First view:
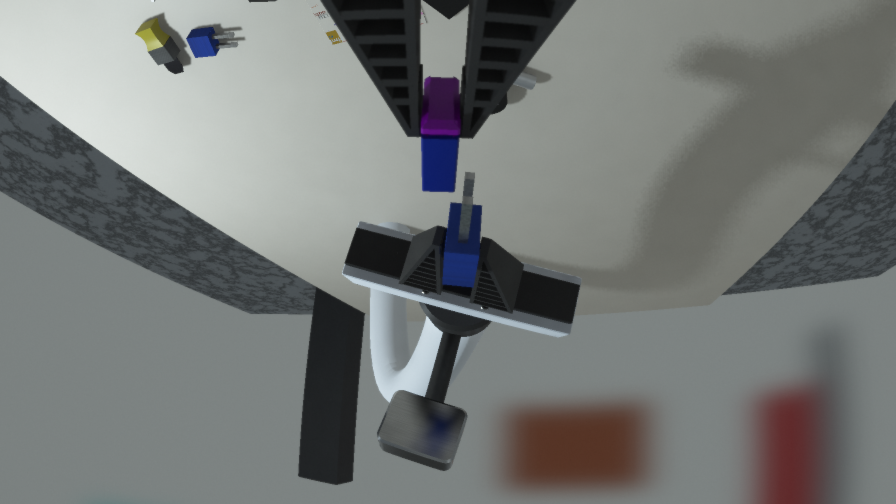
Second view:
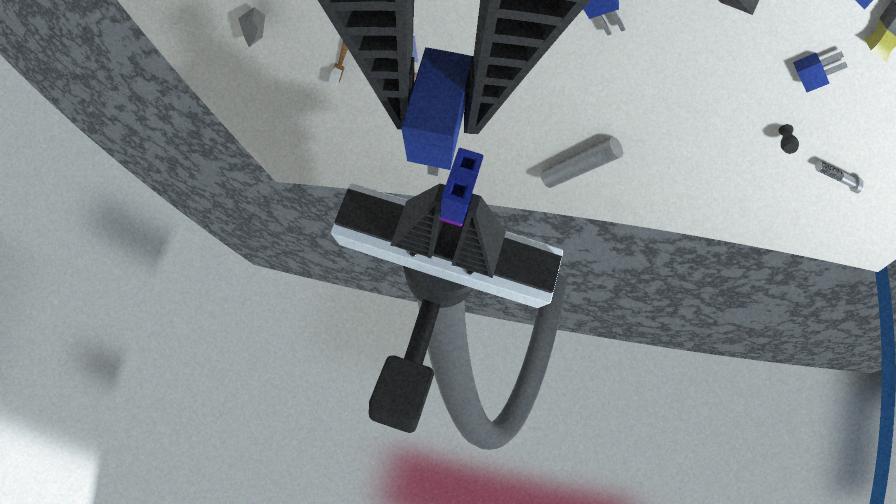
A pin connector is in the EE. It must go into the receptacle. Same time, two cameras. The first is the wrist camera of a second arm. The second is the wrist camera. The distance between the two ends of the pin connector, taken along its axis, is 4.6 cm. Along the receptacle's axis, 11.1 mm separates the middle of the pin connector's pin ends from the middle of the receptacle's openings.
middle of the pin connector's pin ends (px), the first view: x=468, y=187
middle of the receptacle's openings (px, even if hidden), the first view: x=439, y=164
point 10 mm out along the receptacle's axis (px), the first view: x=438, y=184
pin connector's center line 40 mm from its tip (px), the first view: x=461, y=253
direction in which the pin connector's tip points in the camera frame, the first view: [0.04, -0.57, -0.82]
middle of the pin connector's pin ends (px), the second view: x=437, y=154
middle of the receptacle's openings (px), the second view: x=463, y=175
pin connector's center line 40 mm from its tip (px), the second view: x=438, y=100
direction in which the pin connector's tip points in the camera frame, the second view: [-0.03, 0.14, 0.99]
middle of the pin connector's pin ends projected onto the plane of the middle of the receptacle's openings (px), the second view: x=436, y=168
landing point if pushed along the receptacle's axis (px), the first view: x=471, y=166

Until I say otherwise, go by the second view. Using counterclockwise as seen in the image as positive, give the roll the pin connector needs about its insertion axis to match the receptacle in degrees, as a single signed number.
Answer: -5

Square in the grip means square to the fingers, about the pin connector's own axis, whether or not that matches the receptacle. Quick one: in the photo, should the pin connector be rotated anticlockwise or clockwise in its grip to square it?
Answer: It should be rotated anticlockwise in its grip.

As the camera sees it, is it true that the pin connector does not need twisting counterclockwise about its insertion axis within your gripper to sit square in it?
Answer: No

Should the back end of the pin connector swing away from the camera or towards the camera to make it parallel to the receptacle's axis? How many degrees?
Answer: away, 6 degrees

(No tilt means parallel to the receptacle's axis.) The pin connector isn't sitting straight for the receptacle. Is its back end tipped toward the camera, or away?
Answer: Toward

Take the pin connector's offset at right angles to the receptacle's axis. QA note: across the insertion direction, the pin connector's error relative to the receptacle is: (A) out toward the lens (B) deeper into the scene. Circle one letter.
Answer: B

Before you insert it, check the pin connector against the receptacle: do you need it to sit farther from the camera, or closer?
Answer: Closer

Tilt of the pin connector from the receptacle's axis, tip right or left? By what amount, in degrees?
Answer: right, 1 degree

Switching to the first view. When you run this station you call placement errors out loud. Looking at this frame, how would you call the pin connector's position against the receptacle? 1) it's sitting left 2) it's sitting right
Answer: 2

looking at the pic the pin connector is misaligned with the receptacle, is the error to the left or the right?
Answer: to the right
